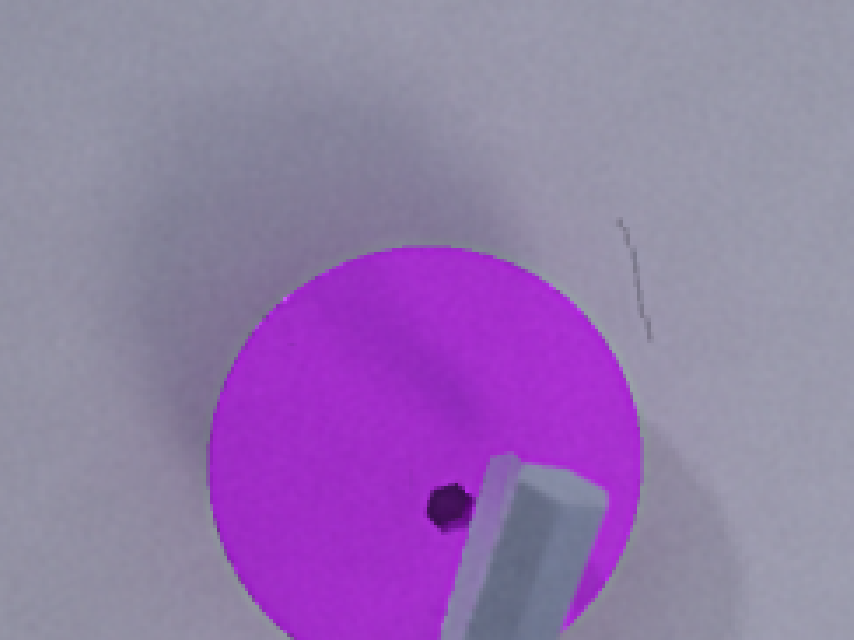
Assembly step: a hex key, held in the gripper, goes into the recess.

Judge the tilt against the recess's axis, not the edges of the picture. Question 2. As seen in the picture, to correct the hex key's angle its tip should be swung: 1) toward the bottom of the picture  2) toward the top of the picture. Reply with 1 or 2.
1
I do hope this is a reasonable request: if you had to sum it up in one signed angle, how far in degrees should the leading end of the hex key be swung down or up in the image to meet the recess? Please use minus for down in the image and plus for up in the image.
-12°
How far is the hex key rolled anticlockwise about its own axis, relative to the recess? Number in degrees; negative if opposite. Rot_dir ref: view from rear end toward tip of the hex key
-2
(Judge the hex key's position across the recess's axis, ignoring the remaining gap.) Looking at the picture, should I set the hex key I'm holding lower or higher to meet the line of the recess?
lower
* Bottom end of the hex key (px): (506, 471)
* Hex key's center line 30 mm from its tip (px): (479, 586)
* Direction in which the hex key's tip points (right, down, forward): [0.00, -0.31, 0.95]
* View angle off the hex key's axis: 19°
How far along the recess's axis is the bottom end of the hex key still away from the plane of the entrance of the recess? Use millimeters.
Hard to tell when looking along the axis: about 0 to 12 mm. A look from the side would settle it.
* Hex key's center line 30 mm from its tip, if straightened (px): (567, 511)
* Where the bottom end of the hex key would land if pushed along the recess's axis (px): (497, 466)
